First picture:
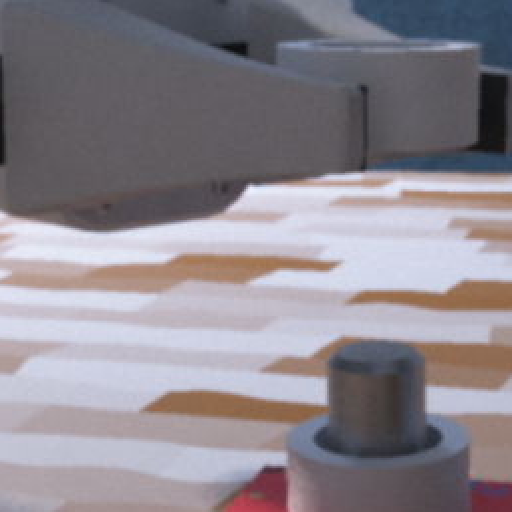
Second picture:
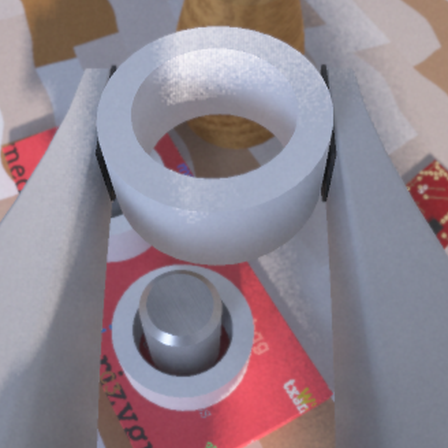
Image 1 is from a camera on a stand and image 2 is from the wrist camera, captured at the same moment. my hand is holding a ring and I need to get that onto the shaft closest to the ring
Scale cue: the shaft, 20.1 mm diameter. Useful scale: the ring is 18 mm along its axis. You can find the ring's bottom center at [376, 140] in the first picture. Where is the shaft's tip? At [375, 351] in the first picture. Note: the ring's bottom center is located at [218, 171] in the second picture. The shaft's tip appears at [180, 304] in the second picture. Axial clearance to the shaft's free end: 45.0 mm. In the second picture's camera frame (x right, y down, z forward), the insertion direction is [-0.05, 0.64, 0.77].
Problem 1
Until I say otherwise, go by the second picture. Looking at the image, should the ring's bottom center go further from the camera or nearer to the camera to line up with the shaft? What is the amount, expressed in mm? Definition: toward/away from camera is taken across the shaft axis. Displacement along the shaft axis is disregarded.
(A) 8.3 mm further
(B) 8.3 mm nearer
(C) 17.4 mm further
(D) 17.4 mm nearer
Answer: B

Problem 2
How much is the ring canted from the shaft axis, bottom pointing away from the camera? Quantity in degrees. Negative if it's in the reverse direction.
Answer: -0.4

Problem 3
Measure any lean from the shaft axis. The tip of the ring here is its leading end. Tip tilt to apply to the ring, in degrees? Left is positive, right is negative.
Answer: +3.1°

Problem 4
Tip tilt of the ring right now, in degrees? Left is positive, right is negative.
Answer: -3.1°
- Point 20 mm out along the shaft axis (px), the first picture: [373, 255]
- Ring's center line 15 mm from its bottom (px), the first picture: [377, 60]
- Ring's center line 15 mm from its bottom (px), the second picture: [215, 119]
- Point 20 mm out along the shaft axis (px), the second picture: [176, 270]
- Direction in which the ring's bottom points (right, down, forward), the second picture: [0.00, 0.64, 0.77]
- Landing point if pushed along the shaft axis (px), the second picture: [214, 272]
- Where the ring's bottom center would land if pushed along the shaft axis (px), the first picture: [381, 367]

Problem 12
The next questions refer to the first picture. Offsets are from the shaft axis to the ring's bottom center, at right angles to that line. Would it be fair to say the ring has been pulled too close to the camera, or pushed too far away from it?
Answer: pulled

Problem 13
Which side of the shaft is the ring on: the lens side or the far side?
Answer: the lens side
